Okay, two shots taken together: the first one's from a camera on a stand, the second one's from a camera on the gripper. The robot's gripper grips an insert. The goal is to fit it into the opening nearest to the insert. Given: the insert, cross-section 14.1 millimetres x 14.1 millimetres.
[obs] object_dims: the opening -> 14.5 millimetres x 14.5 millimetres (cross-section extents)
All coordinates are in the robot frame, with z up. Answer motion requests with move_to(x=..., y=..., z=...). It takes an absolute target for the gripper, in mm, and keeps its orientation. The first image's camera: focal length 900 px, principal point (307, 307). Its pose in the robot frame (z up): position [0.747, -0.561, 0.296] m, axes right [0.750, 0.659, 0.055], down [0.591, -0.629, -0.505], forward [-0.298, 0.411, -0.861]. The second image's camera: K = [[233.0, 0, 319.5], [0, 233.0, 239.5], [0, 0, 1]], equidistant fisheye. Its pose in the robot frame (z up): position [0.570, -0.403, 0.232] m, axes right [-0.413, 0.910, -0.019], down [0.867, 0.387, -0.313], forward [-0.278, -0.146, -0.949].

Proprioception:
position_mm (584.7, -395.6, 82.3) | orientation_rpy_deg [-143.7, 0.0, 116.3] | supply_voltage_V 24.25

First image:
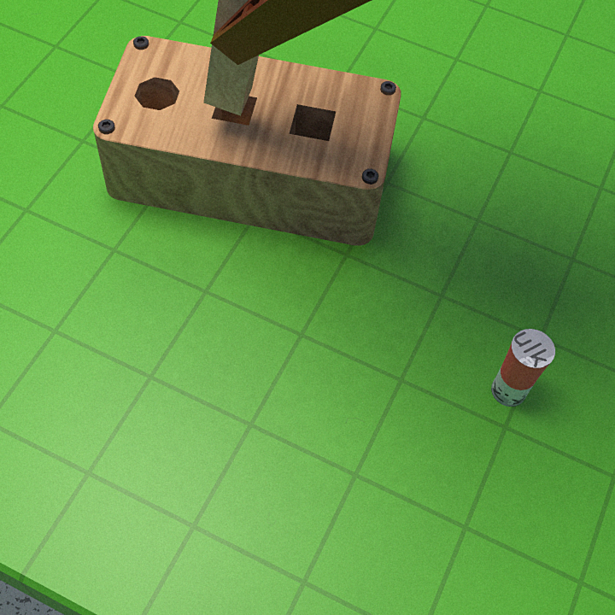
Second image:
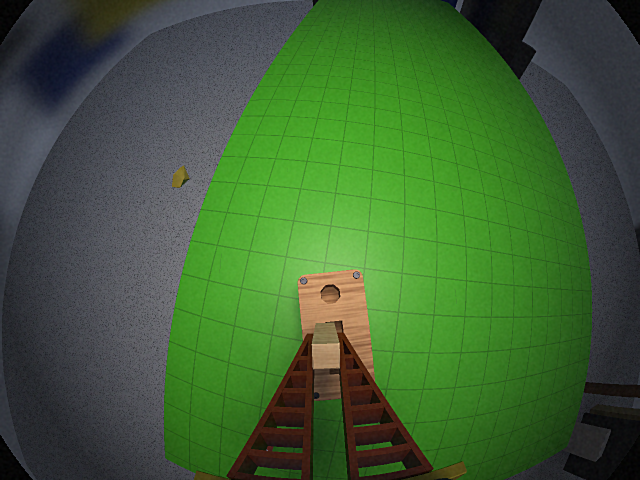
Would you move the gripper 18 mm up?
move_to(x=584.7, y=-395.6, z=100.3)
